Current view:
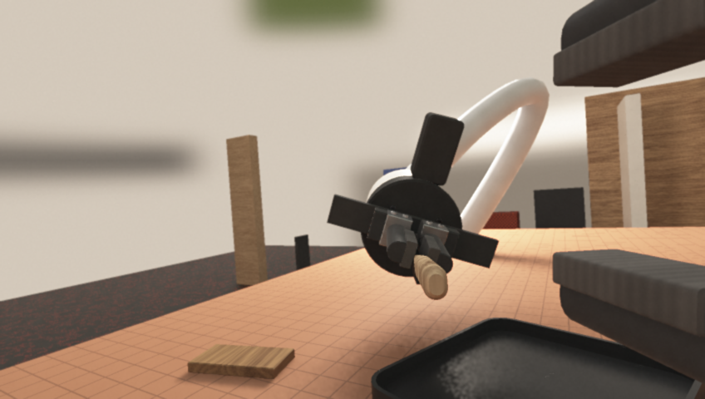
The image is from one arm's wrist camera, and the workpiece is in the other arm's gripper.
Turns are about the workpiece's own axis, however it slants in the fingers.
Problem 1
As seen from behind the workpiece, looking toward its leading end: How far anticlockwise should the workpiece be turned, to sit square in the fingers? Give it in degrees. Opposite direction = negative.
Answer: 19
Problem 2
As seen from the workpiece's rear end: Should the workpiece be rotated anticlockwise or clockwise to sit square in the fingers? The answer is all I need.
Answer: anticlockwise
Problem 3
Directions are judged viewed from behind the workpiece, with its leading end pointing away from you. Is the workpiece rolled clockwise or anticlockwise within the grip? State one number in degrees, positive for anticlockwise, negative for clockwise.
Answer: -19
